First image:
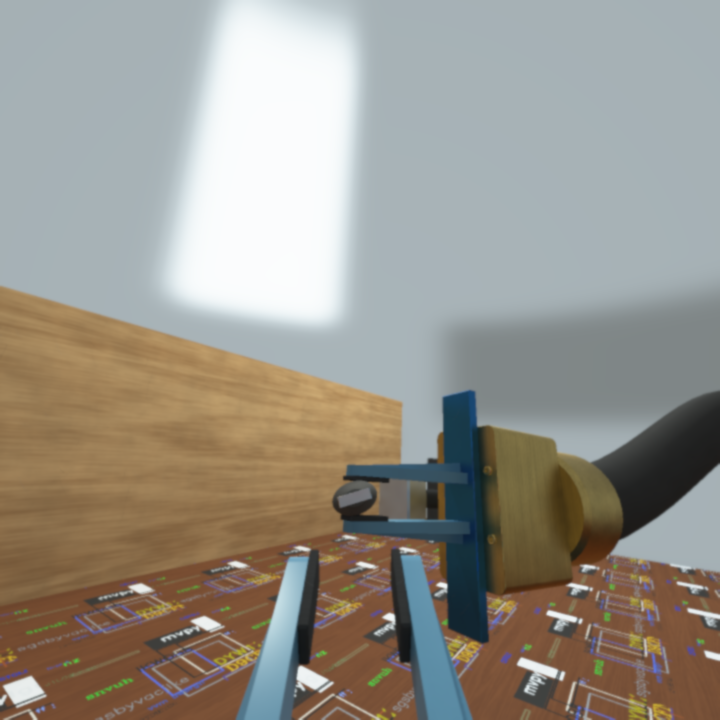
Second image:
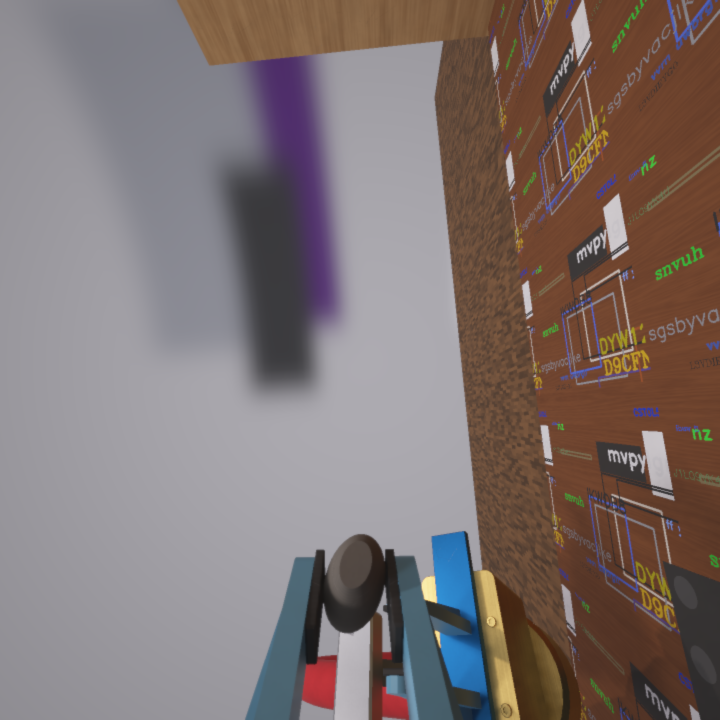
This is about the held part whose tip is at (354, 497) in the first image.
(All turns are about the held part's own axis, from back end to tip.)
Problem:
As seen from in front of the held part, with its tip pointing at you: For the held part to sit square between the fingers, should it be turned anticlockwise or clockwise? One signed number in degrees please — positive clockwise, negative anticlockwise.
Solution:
19

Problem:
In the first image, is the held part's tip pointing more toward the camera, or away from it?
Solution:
toward

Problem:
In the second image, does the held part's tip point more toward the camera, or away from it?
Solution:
away

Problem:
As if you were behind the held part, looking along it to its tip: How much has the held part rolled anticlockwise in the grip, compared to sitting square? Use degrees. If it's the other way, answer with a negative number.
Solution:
-19
